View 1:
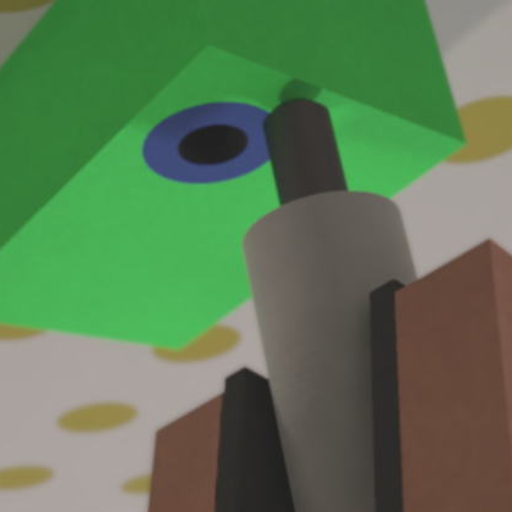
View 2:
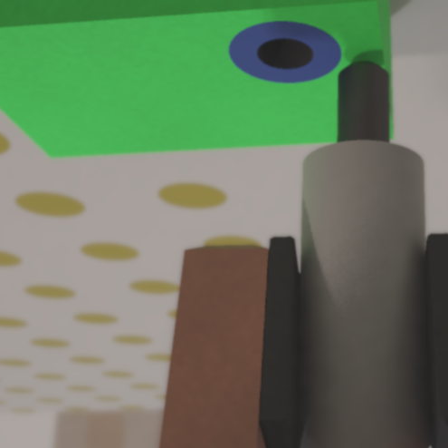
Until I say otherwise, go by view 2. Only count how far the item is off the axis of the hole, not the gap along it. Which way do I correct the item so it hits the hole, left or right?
left
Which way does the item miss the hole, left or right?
right
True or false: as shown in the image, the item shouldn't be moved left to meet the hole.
False
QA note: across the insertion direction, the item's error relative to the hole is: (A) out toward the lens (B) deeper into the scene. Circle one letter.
B
